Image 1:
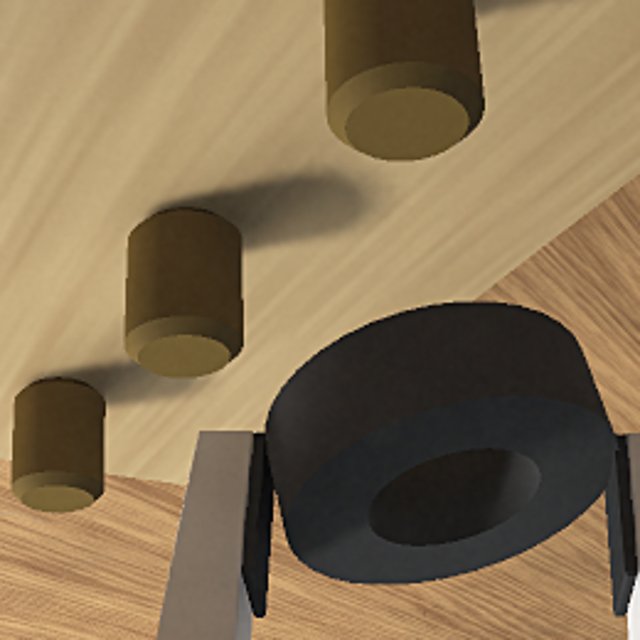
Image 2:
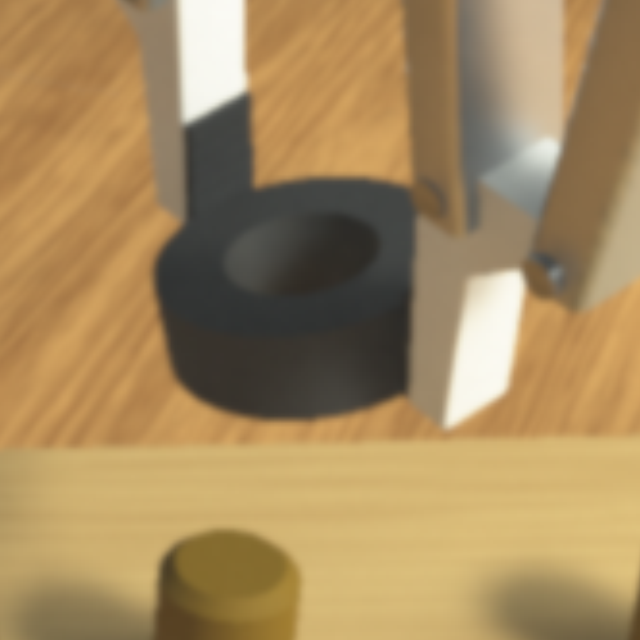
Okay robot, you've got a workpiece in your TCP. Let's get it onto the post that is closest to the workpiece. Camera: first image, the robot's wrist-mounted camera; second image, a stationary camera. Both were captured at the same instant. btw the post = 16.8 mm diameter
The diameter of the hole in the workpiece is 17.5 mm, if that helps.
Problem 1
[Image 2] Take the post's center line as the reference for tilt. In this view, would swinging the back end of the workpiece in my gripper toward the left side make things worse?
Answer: Yes
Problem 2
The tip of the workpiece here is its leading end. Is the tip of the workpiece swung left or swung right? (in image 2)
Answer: It's swung right.
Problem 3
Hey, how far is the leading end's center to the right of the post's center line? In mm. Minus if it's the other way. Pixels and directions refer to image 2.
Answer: 7.3
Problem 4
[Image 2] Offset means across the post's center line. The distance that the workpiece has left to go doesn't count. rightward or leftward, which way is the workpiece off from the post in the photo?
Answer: rightward
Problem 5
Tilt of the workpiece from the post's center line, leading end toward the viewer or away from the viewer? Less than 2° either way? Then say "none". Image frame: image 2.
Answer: none
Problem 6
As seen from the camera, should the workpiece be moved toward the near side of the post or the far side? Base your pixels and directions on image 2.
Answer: near
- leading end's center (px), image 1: (426,406)
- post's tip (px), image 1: (406,126)
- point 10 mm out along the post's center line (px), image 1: (412,204)
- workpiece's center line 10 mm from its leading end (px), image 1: (451,488)
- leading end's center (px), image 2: (316,336)
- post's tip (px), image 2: (230,563)
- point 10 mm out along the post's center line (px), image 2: (236,494)
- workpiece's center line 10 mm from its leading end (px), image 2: (303,262)
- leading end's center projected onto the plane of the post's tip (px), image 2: (296,531)
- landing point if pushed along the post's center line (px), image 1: (408,181)
